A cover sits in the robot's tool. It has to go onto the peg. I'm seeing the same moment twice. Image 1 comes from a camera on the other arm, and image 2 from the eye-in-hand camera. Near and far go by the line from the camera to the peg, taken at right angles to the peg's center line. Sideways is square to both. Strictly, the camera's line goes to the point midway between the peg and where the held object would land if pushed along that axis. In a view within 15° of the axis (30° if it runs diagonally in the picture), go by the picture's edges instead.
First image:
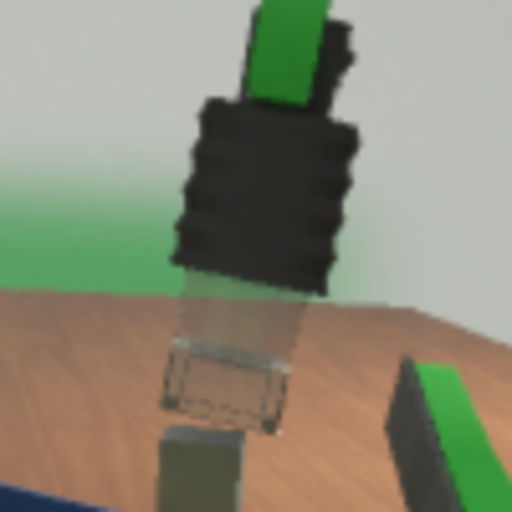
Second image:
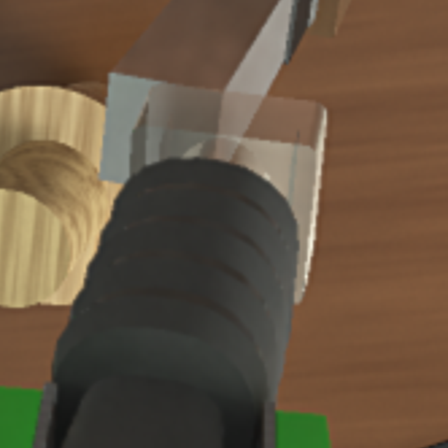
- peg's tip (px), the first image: (204, 435)
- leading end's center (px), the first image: (219, 414)
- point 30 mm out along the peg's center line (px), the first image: (216, 239)
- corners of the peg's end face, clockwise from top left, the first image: (169, 423), (246, 431), (241, 447), (159, 439)
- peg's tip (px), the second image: (159, 137)
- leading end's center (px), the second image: (232, 170)
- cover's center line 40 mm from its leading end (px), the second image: (168, 389)
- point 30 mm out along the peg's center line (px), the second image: (88, 242)
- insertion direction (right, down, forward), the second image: [0.19, -0.37, 0.91]
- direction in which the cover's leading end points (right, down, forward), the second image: [0.15, -0.50, 0.85]
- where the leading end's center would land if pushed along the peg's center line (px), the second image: (235, 164)
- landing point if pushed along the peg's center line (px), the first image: (218, 425)
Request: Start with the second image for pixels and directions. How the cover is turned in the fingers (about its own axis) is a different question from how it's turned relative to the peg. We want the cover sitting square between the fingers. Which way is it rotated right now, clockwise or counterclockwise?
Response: Right now it's rotated counterclockwise, by 1.5°.
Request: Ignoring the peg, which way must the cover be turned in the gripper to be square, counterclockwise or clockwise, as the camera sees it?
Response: It must be turned clockwise in the gripper.
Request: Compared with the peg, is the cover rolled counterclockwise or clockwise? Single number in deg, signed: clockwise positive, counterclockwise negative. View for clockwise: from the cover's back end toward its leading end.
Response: -2.4
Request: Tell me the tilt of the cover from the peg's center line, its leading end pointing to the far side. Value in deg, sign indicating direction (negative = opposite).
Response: -6.1
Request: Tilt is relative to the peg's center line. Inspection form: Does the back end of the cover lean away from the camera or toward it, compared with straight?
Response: The back end leans 6.1° away from the camera.
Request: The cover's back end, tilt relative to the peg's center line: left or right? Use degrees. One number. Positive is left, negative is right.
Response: -5.9
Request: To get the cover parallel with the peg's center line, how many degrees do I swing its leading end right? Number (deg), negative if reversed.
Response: 5.9
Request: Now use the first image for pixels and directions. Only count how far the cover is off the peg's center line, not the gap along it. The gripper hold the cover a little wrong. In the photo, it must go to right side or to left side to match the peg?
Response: Left side
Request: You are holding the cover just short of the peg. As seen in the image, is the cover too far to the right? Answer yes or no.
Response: Yes
